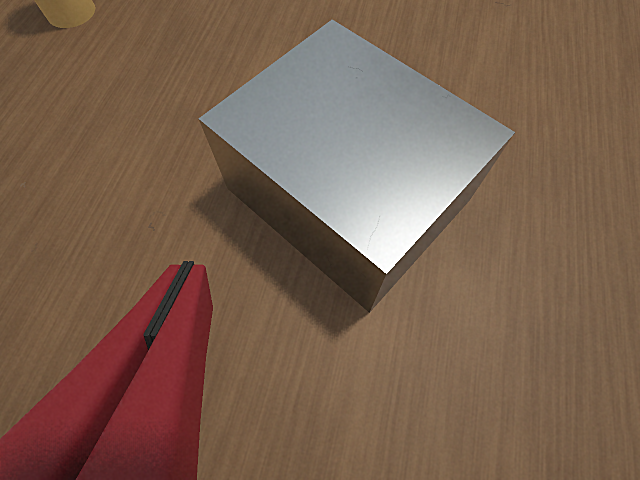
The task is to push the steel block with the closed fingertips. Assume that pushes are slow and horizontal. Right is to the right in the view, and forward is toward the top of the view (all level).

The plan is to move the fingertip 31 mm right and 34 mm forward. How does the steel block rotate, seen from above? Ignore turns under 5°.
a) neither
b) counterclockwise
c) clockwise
a

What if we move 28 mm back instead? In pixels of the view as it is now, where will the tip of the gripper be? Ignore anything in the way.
(177, 402)
